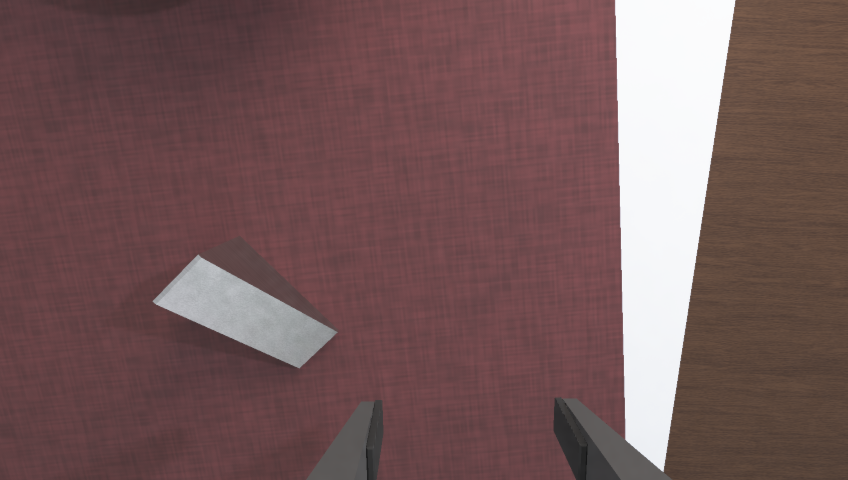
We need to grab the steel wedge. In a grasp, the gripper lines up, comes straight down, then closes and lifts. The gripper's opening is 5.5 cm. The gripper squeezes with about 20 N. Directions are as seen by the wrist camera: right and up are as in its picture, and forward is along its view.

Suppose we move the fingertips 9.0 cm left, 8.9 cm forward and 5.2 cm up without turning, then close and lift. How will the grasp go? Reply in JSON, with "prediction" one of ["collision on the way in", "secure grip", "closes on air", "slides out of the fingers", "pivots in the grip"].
{"prediction": "collision on the way in"}

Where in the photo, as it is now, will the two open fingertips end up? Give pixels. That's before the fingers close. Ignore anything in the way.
(221, 250) and (328, 248)

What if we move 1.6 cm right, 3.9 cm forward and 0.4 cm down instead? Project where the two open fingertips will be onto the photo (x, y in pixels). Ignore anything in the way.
(429, 390) and (566, 388)

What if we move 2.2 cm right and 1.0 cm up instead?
(450, 384) and (621, 381)

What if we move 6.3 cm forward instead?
(395, 364) and (515, 362)
